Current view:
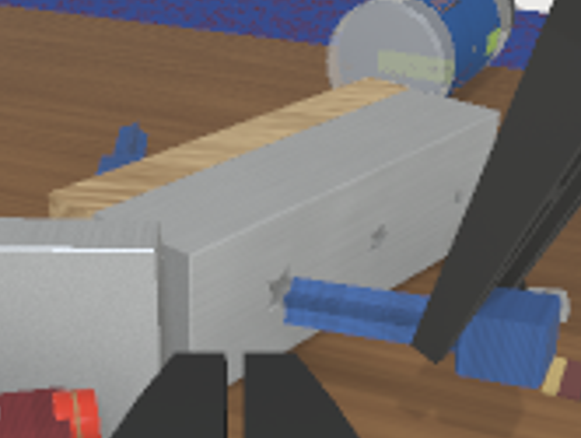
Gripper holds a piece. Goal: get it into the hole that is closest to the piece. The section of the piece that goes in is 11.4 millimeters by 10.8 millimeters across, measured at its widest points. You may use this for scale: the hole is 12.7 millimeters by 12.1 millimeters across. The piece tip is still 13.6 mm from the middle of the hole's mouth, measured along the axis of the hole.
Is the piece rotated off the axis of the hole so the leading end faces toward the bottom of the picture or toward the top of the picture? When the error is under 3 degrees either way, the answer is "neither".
down

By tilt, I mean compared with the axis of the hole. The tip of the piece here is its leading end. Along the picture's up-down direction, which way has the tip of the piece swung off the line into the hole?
Downward
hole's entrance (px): [282, 290]

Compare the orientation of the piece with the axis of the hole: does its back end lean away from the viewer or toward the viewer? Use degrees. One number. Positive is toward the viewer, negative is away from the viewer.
-10

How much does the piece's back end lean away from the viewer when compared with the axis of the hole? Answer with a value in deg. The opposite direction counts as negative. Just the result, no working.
10

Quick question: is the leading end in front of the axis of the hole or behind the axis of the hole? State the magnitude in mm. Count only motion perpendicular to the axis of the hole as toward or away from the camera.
14.8 mm in front

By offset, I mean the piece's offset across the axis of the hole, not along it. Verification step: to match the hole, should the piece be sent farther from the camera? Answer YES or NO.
YES
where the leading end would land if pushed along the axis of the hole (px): [249, 283]
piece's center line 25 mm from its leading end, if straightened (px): [376, 338]
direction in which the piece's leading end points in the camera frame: [-0.89, -0.20, 0.41]

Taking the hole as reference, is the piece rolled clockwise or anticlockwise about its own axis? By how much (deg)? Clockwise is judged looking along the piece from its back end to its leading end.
Unclear from this view: probably between 21 degrees clockwise and 13 degrees anticlockwise. A closer look or another angle would help.
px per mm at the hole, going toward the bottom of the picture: 3.9
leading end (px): [291, 301]
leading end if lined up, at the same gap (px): [323, 307]
